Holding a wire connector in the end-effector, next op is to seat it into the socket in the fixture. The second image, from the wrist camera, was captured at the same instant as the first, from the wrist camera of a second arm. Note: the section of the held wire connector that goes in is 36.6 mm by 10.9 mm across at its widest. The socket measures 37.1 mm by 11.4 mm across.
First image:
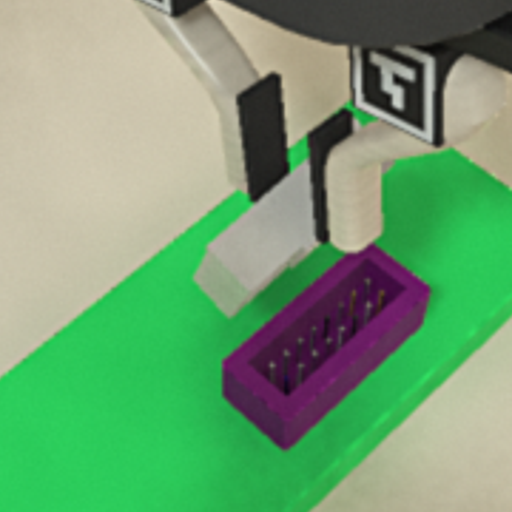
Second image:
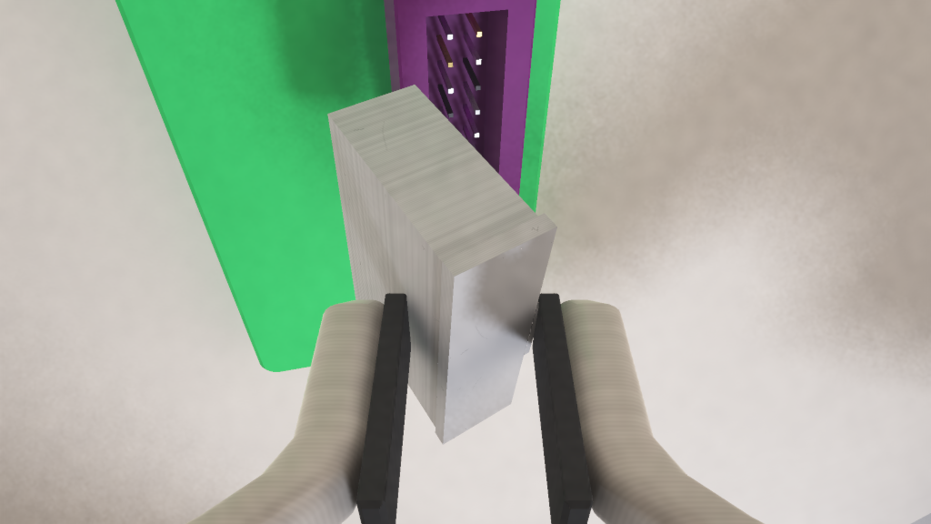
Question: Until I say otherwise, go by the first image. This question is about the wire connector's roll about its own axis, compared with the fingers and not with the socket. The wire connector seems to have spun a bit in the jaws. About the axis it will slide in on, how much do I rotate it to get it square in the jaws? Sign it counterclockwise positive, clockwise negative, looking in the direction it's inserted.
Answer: 4°
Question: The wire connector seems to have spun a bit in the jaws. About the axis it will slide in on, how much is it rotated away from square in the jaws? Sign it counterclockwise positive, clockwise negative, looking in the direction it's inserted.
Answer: -4°
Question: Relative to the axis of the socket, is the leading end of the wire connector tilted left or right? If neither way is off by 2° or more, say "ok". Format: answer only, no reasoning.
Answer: left
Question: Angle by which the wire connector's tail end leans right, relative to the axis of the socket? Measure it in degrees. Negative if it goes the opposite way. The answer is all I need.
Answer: 11
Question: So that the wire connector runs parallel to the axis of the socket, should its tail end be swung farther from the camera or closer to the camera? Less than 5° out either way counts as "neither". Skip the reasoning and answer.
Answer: farther
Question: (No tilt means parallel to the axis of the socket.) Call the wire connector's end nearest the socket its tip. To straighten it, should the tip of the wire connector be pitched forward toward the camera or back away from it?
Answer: The tip should be pitched forward toward the camera.
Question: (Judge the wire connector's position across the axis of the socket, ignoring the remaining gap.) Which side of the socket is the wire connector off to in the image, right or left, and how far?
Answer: Left, 12 mm
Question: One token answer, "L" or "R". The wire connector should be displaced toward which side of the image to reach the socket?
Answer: R
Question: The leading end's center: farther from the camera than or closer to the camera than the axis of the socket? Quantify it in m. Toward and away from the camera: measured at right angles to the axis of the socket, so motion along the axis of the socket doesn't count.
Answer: farther, 0.009 m
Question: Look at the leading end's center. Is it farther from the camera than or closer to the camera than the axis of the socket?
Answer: farther
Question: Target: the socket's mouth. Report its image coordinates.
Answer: (328, 324)
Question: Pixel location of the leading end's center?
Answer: (275, 241)
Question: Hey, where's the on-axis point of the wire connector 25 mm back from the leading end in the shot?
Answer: (301, 205)
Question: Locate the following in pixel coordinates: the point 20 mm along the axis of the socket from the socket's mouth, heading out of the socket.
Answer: (334, 271)
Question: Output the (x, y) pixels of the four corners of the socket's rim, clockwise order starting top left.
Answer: (246, 362), (367, 257), (407, 288), (286, 397)
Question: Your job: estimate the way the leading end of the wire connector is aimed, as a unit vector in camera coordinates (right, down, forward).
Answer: [-0.15, 0.23, 0.96]
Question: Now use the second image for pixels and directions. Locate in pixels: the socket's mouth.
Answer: (466, 130)
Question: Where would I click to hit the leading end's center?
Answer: (380, 208)
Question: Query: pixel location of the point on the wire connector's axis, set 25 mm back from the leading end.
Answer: (482, 346)
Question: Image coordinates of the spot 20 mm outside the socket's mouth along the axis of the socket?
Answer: (499, 213)
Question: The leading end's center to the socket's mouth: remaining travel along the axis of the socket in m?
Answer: 0.015 m
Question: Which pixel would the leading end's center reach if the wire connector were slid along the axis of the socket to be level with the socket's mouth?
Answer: (367, 145)
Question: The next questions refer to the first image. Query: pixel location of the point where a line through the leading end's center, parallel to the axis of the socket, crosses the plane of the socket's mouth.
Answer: (274, 282)
